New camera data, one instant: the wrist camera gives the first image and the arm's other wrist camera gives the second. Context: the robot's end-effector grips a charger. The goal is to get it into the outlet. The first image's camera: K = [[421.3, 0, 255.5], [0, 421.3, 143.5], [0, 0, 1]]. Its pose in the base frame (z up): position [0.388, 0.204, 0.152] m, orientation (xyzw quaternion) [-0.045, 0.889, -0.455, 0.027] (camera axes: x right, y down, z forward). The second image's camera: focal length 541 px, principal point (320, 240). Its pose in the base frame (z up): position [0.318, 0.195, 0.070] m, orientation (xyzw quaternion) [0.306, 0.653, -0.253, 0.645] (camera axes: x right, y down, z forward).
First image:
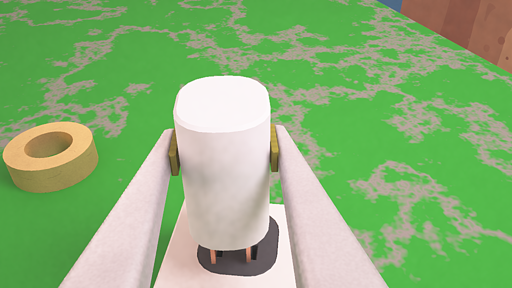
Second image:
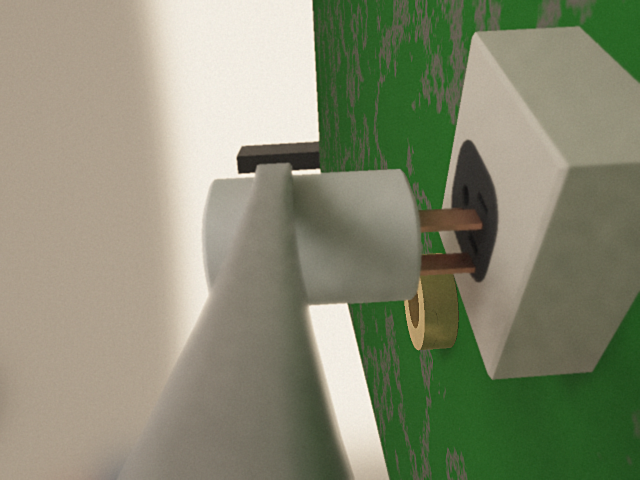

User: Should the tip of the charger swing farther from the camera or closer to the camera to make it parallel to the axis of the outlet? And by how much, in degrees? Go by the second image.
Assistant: Farther, 1 degree
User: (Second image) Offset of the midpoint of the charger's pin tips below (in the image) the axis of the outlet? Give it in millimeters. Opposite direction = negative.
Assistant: 5
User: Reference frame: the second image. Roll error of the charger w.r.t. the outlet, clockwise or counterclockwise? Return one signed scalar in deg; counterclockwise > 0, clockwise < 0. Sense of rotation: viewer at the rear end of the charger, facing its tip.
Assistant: 9
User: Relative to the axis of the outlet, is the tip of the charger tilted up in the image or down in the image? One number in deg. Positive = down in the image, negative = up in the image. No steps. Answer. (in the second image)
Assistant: 1
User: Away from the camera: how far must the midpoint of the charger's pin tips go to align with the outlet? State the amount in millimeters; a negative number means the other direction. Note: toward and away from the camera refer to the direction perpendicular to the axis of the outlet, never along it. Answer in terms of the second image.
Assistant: 1
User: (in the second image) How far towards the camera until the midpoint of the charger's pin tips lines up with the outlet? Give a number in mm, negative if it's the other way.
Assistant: -1
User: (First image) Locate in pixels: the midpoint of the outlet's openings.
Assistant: (239, 240)
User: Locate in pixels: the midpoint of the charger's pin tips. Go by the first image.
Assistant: (231, 246)
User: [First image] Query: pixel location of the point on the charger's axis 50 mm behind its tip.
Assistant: (224, 136)
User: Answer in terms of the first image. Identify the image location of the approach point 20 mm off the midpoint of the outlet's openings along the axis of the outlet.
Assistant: (237, 202)
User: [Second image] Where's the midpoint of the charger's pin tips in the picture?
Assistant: (469, 229)
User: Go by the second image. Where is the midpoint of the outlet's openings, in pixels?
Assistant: (471, 210)
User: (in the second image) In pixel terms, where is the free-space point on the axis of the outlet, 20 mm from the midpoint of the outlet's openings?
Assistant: (392, 215)
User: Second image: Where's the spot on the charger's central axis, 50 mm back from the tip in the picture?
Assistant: (268, 240)
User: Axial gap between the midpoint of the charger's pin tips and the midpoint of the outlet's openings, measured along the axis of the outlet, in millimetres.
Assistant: 1 mm
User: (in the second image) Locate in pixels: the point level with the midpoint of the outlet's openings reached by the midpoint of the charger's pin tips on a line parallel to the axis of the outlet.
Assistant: (474, 229)
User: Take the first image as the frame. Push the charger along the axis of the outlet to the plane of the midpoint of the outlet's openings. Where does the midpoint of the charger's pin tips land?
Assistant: (231, 248)
